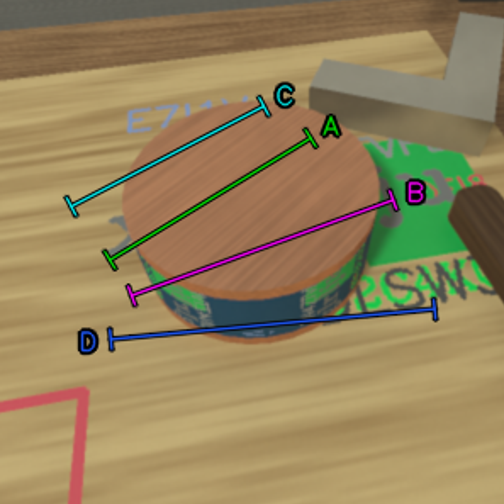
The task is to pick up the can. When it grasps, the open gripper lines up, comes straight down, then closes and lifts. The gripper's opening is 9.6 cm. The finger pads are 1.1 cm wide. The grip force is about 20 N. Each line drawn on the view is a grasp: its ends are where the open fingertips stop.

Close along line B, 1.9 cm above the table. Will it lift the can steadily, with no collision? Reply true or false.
true
